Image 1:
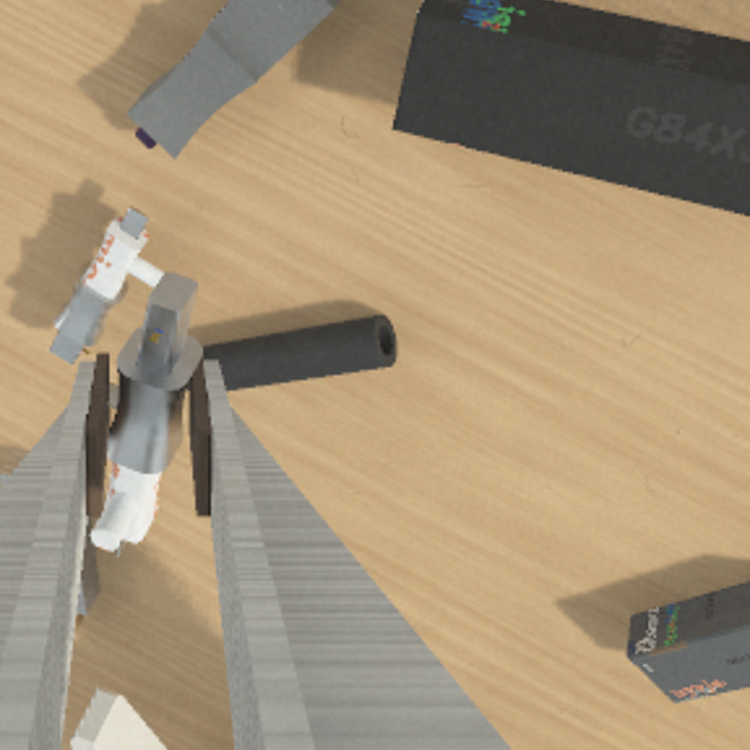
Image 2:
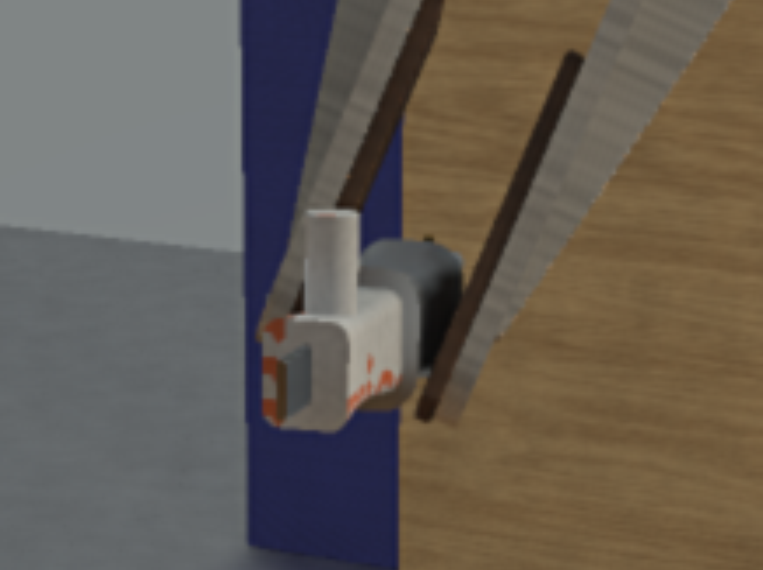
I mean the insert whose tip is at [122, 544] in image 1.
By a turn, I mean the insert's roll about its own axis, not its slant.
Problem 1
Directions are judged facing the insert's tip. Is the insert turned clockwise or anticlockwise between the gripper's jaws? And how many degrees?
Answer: anticlockwise, 21 deg
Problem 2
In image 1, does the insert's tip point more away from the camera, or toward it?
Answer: away
